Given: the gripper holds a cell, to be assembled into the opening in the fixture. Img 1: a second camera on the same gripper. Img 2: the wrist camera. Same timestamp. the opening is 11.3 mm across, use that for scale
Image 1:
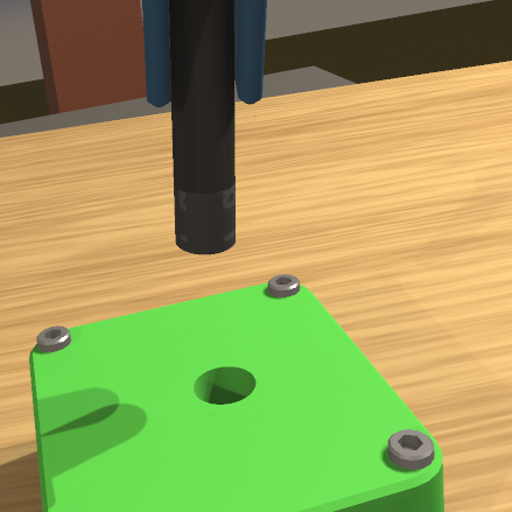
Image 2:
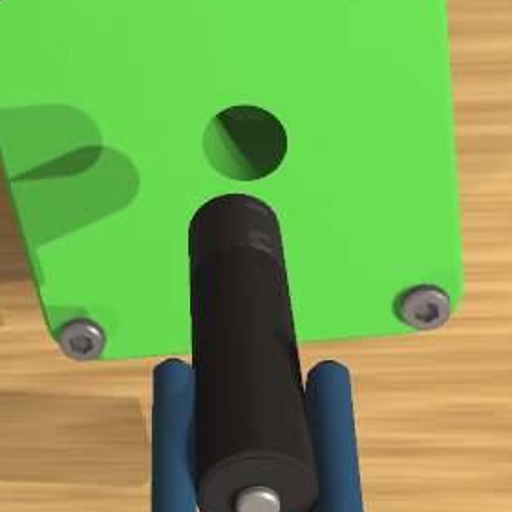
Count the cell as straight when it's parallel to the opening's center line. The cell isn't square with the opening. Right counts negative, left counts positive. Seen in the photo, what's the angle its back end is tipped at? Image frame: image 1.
-5°
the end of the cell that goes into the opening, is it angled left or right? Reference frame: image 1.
left
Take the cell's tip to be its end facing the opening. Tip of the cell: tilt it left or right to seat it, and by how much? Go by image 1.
Right by 5°
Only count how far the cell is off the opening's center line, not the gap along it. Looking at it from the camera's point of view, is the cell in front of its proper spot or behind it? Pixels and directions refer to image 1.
behind
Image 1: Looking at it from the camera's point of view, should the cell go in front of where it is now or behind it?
front
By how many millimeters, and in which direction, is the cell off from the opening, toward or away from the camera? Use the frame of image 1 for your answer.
2.6 mm away from the camera
